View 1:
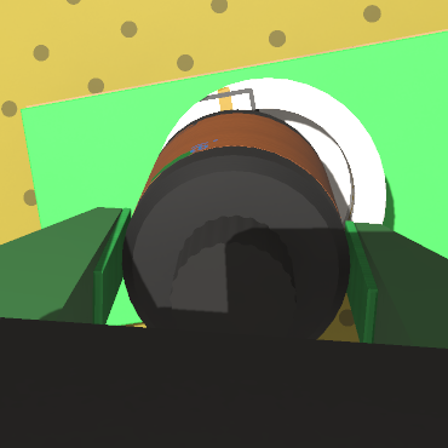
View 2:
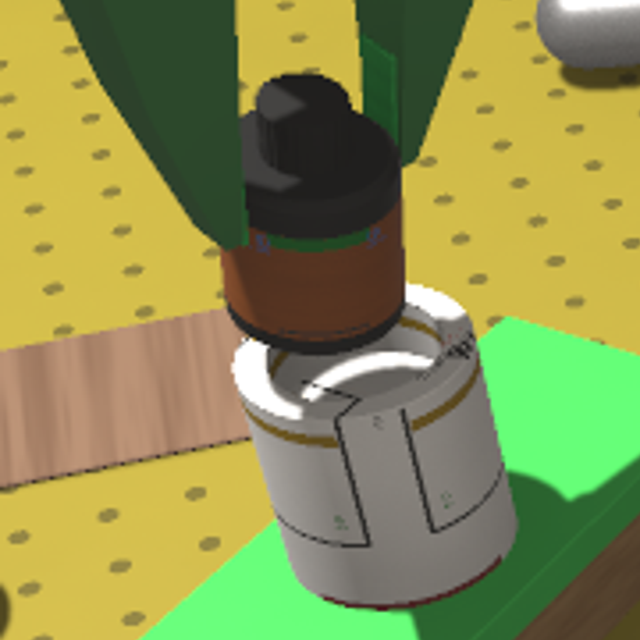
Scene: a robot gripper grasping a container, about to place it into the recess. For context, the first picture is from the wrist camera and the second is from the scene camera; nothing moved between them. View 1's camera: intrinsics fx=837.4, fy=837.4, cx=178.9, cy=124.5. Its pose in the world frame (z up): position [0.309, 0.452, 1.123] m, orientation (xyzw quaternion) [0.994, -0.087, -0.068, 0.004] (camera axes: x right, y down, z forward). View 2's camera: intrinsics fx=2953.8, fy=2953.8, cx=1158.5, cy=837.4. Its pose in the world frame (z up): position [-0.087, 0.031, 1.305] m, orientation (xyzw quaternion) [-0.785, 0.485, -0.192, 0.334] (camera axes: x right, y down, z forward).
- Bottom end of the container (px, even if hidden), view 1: (238, 195)
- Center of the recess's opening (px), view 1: (267, 194)
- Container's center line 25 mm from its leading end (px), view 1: (236, 237)
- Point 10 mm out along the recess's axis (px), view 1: (266, 199)
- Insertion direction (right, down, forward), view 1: [0.13, -0.02, 0.99]
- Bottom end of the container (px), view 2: (316, 304)
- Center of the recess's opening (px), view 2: (354, 348)
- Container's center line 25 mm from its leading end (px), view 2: (310, 210)
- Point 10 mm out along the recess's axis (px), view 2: (344, 309)
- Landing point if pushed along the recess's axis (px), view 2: (330, 358)
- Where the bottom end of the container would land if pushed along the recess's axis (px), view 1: (242, 188)
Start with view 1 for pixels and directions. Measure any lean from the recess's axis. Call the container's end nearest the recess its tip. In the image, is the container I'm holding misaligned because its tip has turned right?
No
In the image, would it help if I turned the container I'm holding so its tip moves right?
Yes
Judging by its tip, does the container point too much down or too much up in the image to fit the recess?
up
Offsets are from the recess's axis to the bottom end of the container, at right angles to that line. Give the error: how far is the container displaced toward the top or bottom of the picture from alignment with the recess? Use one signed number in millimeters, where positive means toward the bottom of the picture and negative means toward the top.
-1.2 mm
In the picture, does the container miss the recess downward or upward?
It misses upward in the picture.
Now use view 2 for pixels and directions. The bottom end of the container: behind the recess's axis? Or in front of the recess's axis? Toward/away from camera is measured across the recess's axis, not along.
In front
